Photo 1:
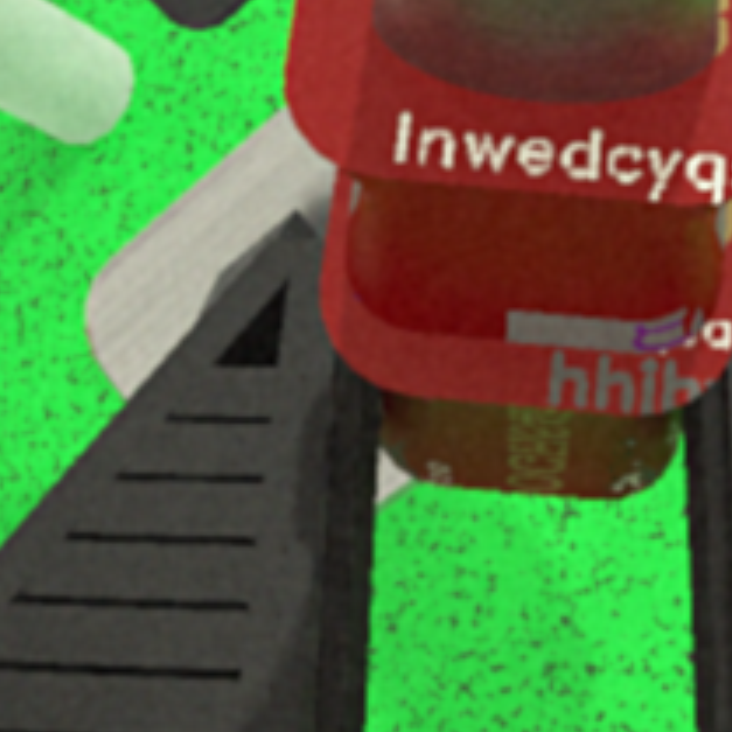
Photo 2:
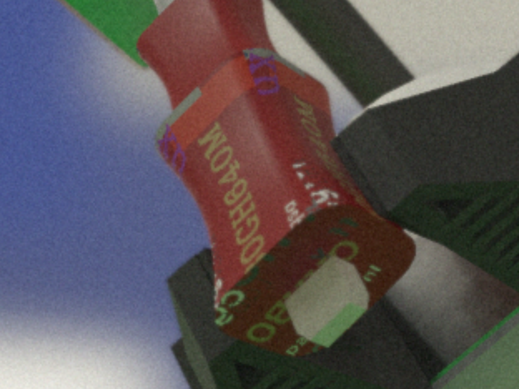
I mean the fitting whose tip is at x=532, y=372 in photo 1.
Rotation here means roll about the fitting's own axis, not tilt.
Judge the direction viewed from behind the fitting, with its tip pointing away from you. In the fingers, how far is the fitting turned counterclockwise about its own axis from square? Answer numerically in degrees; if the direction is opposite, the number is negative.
-5
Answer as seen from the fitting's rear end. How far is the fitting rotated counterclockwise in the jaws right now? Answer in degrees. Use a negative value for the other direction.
-5
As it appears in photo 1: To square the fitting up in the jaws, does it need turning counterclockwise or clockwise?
Counterclockwise
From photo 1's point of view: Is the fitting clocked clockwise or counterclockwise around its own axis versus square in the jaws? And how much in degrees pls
Clockwise, 5 deg
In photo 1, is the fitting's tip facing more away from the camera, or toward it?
Away
